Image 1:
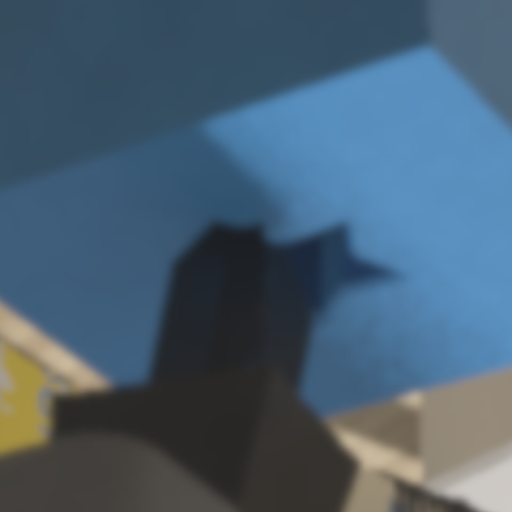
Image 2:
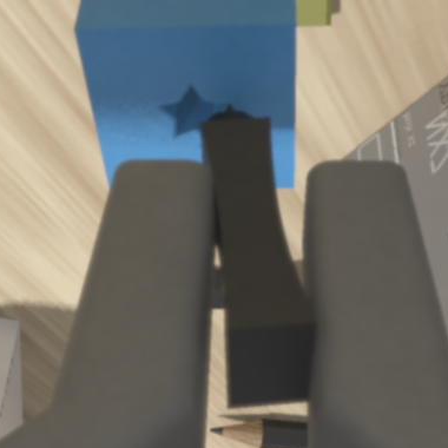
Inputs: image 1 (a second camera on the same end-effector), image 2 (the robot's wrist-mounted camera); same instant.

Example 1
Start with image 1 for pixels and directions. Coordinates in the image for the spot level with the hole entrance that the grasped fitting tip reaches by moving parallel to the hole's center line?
(245, 230)

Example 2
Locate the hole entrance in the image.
(302, 273)

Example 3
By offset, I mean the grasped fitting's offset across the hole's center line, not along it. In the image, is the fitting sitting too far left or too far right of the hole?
Left

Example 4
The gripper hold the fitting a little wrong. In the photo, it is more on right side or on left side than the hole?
Left side

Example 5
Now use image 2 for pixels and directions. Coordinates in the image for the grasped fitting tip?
(229, 116)

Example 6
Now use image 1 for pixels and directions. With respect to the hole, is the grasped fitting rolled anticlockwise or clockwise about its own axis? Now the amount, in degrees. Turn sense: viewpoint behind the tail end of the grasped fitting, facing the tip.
2° clockwise

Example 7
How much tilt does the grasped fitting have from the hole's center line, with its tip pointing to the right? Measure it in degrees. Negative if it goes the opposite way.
10

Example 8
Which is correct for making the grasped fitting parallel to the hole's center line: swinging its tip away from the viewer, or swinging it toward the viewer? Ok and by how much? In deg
2° toward

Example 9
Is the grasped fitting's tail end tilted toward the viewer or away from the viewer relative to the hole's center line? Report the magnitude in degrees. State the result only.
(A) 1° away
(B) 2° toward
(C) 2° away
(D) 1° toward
B

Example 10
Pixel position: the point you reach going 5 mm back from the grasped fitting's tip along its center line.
(218, 371)

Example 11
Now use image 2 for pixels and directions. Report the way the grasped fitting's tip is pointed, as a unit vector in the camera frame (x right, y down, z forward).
[-0.09, -0.69, 0.72]

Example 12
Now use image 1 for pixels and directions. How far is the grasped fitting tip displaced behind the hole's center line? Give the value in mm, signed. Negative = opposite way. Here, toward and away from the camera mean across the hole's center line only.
-2.9

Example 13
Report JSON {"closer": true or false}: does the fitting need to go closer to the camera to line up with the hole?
{"closer": false}

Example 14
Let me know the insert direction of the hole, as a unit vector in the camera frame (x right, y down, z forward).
[0.01, -0.95, 0.32]

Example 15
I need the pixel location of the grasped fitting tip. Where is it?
(245, 240)

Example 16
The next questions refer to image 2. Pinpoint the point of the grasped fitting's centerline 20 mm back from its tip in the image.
(251, 252)

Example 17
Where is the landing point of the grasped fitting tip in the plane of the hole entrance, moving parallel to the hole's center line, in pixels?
(229, 113)

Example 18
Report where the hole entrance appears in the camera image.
(193, 115)

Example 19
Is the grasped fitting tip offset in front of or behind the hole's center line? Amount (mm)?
0.6 mm in front
